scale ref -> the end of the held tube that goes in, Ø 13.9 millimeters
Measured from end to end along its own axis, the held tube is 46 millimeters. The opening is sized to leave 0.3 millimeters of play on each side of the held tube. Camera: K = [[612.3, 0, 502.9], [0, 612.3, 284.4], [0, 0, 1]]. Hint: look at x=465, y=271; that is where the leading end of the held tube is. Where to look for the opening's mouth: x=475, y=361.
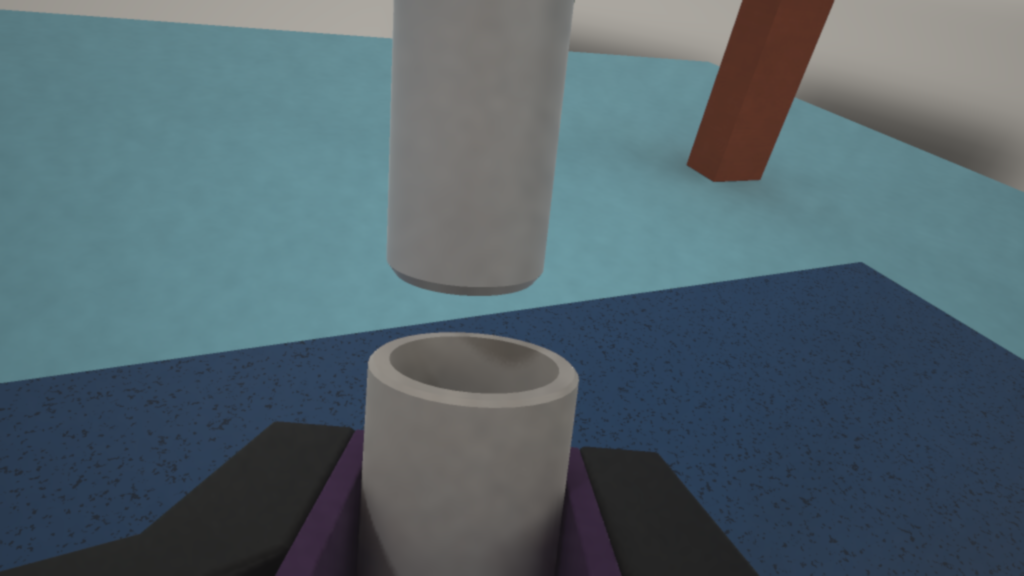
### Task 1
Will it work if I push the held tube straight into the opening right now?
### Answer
Not yet. Swing the held tube's tail end 7 deg to the far side, pivoting on its tip. Shift the held tube 1.5 mm right and 3.7 mm to the near side. Then guide it straight in.
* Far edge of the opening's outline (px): x=476, y=337
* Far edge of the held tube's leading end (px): x=467, y=252
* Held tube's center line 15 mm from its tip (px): x=477, y=96
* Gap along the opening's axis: 7.0 mm
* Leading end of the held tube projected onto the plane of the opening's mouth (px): x=458, y=346
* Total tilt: 7 deg
